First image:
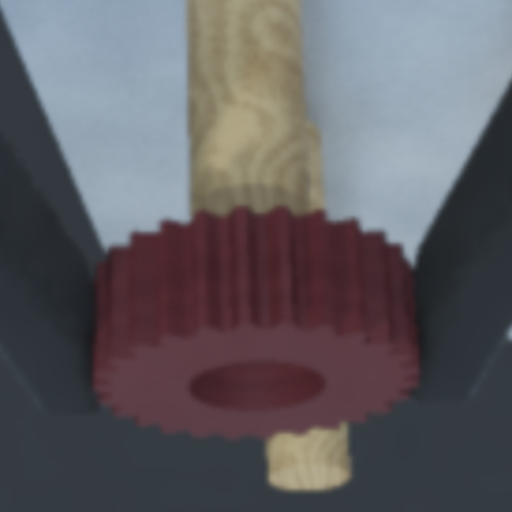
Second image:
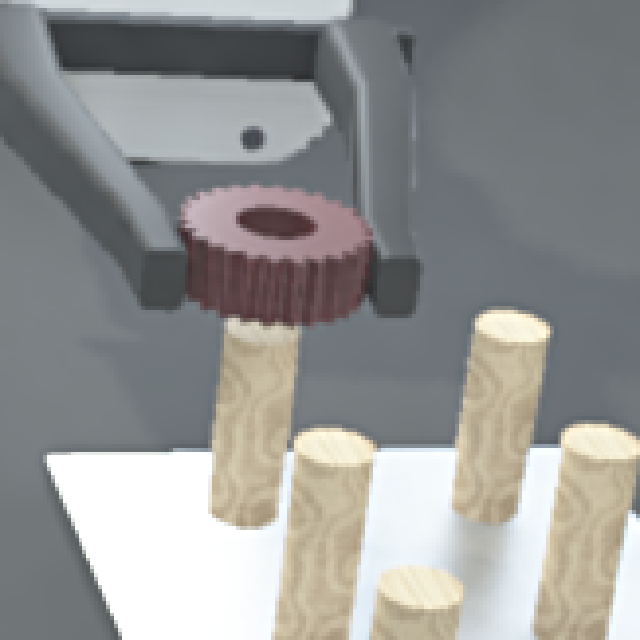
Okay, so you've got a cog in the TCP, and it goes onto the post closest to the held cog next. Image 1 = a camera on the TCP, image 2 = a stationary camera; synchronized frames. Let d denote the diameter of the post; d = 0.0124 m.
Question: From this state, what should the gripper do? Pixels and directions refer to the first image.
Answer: It's lined up and straight, so guide it straight on.
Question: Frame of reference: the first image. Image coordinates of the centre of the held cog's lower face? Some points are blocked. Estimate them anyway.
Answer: (253, 278)
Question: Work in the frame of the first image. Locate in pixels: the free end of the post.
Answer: (250, 213)
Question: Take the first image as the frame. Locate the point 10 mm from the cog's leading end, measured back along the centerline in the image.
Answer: (256, 372)
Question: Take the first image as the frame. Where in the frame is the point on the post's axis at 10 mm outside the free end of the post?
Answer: (253, 302)
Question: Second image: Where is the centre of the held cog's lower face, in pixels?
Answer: (268, 287)
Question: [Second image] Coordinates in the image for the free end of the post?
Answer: (263, 328)
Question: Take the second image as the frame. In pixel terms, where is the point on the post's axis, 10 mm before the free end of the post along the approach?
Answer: (269, 272)
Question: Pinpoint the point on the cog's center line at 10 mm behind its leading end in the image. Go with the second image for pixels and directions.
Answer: (275, 231)
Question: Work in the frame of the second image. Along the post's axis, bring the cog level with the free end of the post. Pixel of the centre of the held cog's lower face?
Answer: (263, 328)
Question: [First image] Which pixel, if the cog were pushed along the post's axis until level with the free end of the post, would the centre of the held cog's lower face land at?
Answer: (250, 213)
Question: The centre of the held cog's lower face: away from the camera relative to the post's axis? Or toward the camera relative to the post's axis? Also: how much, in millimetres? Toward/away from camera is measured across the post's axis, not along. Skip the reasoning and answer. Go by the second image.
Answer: 0.0 mm
